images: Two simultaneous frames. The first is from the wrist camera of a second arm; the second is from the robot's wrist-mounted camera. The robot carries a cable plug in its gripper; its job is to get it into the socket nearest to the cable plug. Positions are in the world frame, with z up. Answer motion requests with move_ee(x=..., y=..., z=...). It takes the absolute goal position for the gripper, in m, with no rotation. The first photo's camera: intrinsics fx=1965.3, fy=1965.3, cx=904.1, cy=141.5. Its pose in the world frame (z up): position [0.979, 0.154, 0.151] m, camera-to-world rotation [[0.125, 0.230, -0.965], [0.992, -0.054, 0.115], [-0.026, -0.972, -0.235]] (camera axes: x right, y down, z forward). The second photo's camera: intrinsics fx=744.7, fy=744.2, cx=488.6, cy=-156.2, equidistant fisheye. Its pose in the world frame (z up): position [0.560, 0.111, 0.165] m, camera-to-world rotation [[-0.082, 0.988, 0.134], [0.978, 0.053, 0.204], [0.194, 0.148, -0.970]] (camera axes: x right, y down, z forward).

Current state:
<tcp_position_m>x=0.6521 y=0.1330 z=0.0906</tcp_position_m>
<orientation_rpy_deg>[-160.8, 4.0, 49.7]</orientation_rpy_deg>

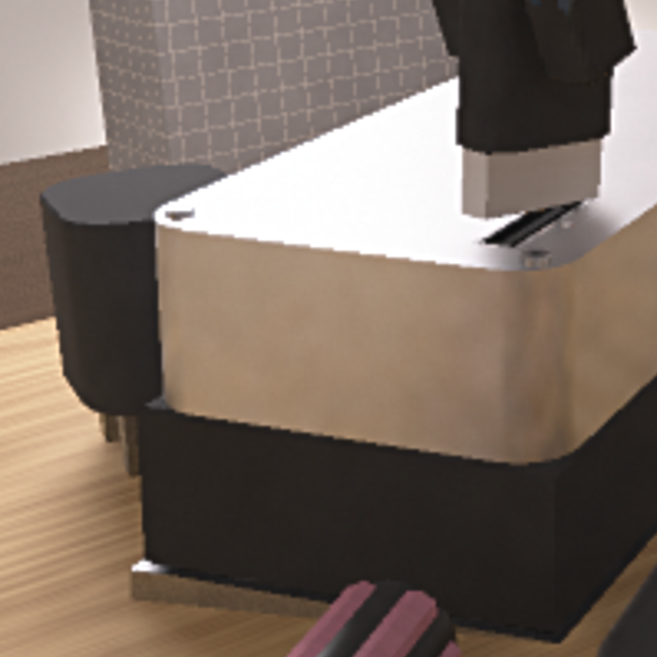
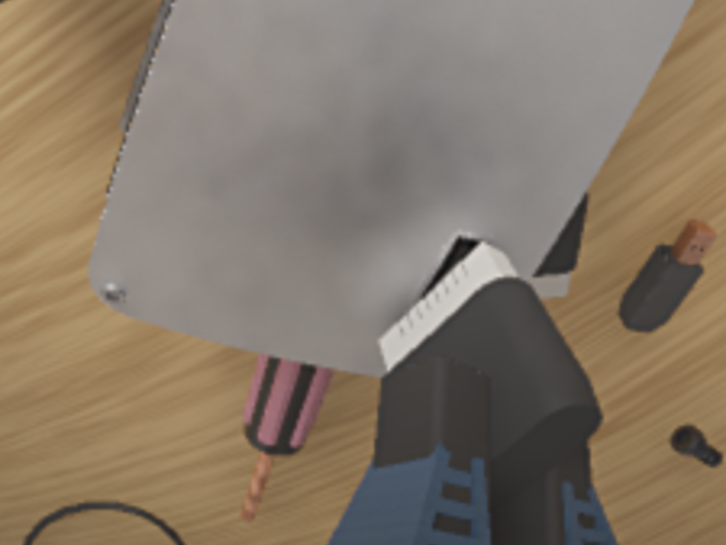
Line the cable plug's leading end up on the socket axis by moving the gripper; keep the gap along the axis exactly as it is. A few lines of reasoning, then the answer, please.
Now at x=0.6521 y=0.1330 z=0.0906
Move by x=0.0012 y=0.0004 z=-0.0001
x: 0.6521 + 0.0012 = 0.6533
y: 0.1330 + 0.0004 = 0.1334
z: 0.0906 - 0.0001 = 0.0905
=> move_ee(x=0.6533, y=0.1334, z=0.0905)

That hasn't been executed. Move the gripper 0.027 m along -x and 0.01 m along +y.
move_ee(x=0.6251, y=0.1430, z=0.0906)
